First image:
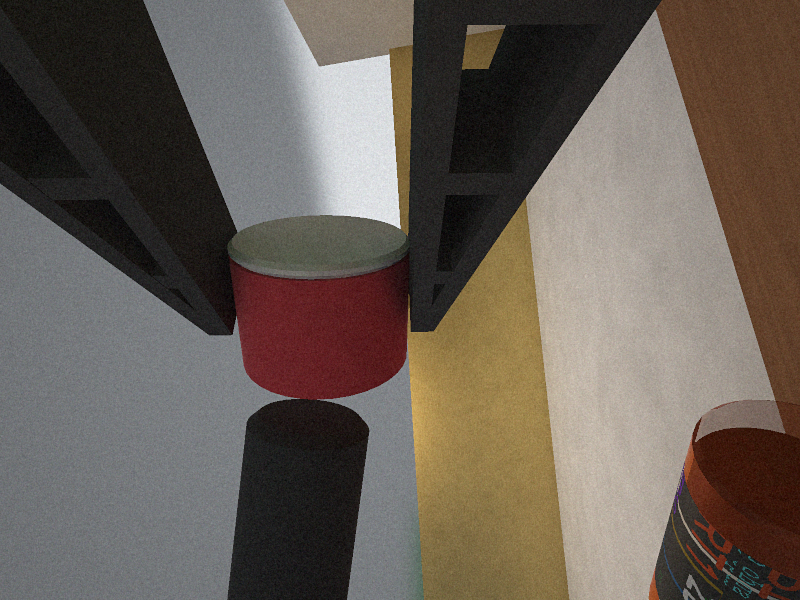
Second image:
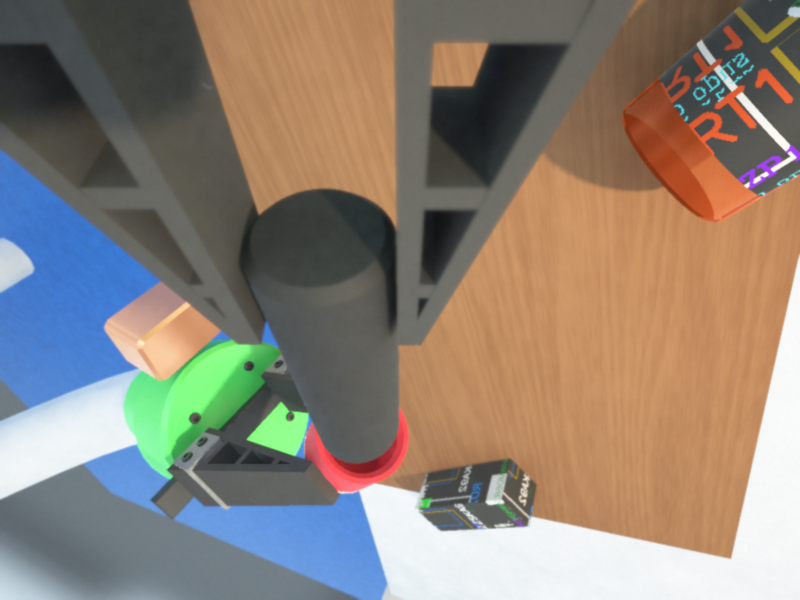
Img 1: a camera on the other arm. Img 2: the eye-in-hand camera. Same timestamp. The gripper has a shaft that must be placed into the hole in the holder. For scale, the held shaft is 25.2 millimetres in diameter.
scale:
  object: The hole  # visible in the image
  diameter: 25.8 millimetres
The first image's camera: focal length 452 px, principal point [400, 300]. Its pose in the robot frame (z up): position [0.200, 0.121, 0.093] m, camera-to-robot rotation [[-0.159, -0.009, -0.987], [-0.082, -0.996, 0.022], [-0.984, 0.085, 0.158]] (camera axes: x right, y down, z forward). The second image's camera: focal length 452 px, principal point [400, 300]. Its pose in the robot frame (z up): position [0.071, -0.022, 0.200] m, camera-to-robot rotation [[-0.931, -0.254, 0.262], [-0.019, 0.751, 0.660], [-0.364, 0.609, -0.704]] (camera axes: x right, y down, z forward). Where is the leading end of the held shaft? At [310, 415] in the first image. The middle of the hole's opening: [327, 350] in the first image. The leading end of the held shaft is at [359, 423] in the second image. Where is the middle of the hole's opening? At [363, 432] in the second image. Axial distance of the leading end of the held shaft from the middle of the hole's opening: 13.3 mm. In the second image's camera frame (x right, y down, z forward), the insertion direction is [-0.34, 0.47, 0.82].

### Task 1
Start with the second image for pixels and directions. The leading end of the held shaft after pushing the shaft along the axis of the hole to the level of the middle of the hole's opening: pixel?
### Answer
[348, 433]
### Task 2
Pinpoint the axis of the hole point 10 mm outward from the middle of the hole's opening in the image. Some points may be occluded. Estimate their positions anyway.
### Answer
[372, 425]
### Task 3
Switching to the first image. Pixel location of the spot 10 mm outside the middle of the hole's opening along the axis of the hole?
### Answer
[329, 391]
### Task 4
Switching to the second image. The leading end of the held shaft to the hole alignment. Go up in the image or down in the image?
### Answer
up
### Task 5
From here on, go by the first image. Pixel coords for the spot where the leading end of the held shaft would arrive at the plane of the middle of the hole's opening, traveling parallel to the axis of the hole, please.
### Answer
[306, 360]
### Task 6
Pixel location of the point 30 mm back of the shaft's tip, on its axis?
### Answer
[294, 550]
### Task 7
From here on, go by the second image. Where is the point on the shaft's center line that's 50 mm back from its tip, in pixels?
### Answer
[342, 345]
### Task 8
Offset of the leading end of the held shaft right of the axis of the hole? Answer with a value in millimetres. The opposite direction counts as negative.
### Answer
-5
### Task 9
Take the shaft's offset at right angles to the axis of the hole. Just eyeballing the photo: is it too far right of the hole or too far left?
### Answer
It's too far left.
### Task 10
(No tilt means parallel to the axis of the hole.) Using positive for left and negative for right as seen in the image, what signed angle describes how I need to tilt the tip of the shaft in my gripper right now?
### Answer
20°
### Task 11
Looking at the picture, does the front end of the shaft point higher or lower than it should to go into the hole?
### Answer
lower
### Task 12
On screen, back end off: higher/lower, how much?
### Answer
Higher, 5°
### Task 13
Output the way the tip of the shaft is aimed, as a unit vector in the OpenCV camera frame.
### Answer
[0.00, 0.57, 0.82]
